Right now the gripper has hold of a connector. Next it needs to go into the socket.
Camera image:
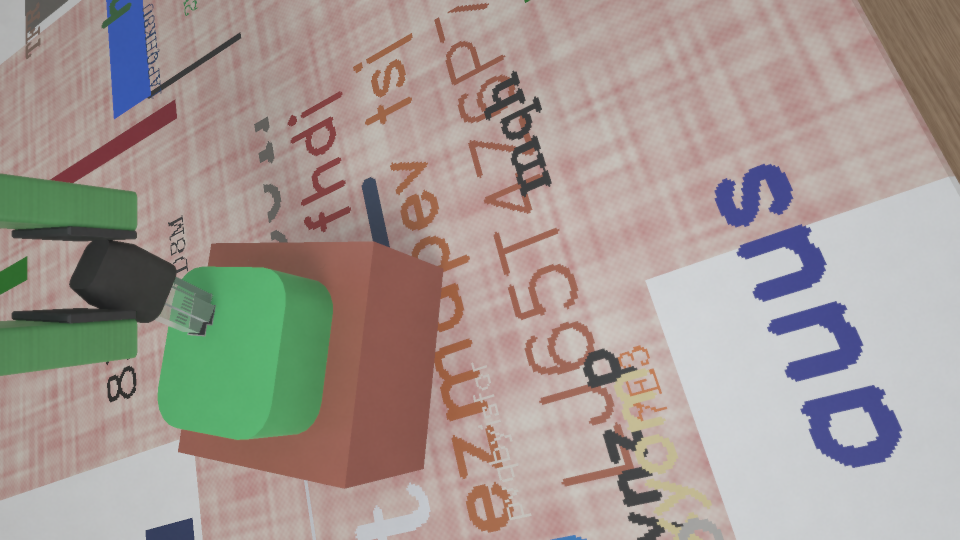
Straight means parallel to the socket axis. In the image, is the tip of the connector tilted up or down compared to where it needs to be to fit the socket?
down
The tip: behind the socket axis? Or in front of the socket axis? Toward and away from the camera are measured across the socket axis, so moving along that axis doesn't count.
In front
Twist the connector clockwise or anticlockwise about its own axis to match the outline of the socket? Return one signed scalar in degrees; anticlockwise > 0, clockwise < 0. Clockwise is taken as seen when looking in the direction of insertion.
-1
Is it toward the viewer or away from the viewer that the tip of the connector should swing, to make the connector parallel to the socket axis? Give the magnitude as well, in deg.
Away, 1°
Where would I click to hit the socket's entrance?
[199, 314]
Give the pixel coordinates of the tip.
[198, 313]
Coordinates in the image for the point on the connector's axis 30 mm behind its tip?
[103, 270]
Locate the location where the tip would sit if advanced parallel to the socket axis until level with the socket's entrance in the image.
[203, 314]
